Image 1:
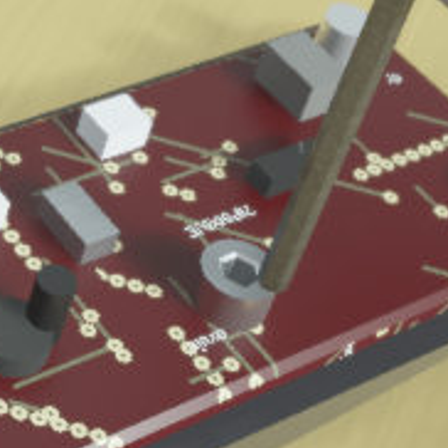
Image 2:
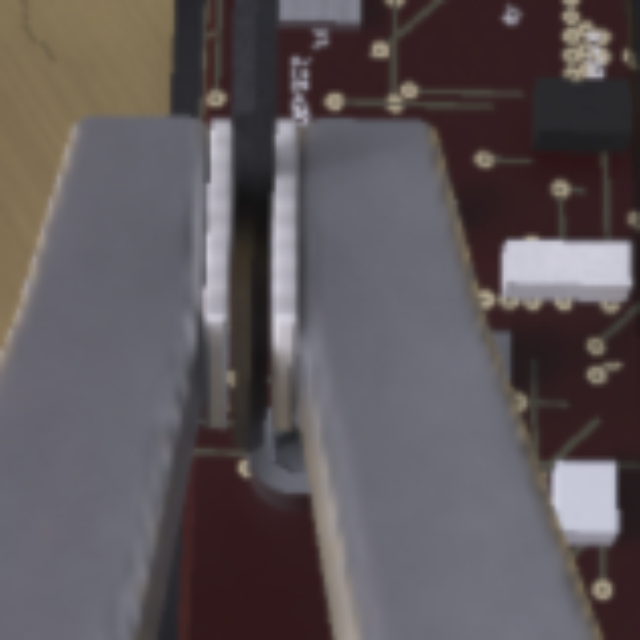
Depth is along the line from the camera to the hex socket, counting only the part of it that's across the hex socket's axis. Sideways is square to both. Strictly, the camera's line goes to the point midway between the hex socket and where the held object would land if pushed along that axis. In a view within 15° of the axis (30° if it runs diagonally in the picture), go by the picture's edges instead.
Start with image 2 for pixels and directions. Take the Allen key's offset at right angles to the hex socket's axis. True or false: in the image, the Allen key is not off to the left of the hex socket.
False

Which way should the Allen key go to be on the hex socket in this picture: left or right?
right

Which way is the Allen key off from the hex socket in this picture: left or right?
left
